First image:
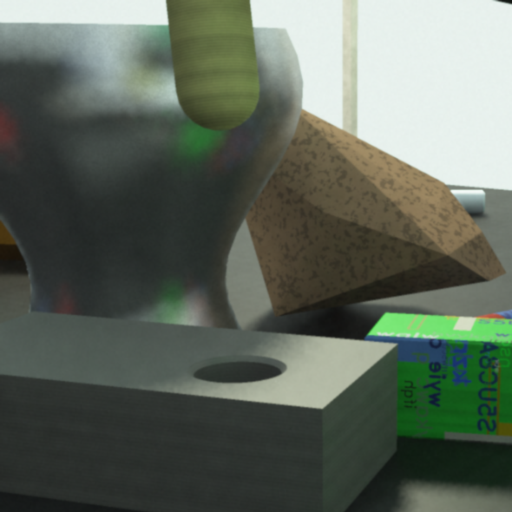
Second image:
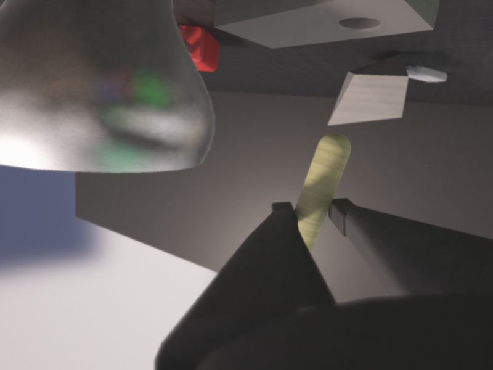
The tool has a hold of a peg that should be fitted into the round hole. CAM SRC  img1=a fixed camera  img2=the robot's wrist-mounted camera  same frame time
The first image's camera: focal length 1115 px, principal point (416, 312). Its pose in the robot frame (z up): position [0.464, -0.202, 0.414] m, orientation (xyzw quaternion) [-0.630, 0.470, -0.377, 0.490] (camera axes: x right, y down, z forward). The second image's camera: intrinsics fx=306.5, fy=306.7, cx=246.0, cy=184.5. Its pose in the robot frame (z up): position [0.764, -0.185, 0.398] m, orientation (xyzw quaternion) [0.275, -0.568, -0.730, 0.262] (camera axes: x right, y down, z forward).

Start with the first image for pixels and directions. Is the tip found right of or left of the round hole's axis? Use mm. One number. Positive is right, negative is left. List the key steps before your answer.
Tip at (222, 129), round hole at (237, 368)
Gap along the axis ≈ 42.9 mm
Pushed straight in, it lands at (228, 369)
Its miss has a component of 8.9 px left
Scale that way ≈ 5.6 px/mm
Offset = 8.9 / 5.6 = 1.6 mm
Answer: -1.6
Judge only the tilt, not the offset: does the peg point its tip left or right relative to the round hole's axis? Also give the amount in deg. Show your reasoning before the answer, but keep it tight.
Tip at (222, 129)
20 mm back along its center line: (209, 11)
If it were straight, that would be at (219, 8)
The difference has a component of 10.1 px left
At about 6.02 px/mm, that's 10.1 / 6.02 = 1.7 mm
Its rear end leans asin(1.7 / 20) = 5° that way, so its tip points right
Answer: 5° right
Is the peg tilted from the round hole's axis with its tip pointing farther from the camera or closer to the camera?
closer
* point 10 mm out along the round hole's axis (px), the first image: (236, 315)
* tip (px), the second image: (339, 133)
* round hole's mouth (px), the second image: (358, 25)
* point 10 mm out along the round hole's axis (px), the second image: (354, 51)
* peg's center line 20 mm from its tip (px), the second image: (323, 177)
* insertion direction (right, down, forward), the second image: [0.10, -0.97, -0.20]
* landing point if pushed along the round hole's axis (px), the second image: (357, 26)
